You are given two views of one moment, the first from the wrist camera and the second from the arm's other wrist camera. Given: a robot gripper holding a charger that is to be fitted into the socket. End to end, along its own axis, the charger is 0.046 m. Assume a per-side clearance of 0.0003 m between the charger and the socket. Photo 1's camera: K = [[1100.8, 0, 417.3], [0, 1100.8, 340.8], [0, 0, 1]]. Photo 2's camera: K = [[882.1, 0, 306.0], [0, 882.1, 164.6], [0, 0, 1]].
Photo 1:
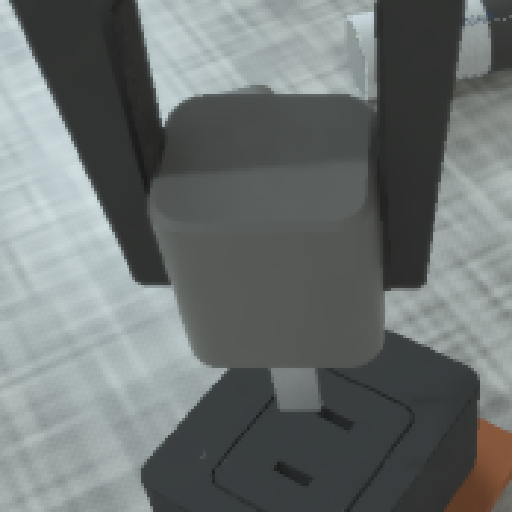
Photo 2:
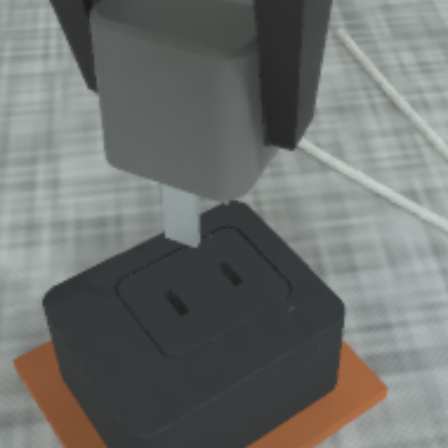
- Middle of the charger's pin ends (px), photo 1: (303, 372)
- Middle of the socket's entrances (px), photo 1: (314, 445)
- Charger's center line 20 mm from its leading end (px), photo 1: (289, 290)
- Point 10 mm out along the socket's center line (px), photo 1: (309, 410)
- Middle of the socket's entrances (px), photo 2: (203, 287)
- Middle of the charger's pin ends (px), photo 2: (198, 219)
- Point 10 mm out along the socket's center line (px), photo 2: (201, 254)
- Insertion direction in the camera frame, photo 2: [-0.04, 0.73, 0.68]
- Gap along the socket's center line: 19.9 mm
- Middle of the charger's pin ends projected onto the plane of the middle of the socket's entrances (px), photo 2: (203, 287)
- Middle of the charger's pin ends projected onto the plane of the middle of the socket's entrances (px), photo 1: (314, 444)
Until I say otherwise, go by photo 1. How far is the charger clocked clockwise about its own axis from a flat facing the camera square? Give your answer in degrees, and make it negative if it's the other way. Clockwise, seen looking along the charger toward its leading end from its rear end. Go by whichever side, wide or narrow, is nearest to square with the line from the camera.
12
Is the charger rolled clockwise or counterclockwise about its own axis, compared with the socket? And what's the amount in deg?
30° counterclockwise
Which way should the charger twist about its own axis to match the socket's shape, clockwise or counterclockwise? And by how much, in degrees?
30° clockwise
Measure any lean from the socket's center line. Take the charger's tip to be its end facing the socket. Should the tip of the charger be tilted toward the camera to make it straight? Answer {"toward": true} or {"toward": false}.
{"toward": true}
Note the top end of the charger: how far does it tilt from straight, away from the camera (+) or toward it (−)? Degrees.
-3°
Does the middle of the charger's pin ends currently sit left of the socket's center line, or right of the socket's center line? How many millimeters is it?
0.1 mm right
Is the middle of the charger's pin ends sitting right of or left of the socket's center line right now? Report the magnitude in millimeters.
0.1 mm right
